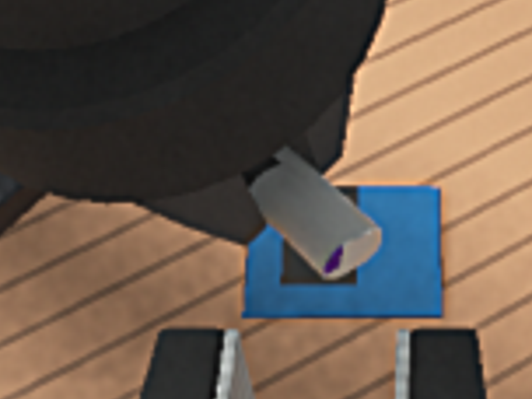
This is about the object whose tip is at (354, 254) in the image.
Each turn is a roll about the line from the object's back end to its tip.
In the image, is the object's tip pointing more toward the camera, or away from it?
toward
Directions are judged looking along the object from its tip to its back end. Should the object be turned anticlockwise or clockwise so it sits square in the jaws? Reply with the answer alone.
anticlockwise
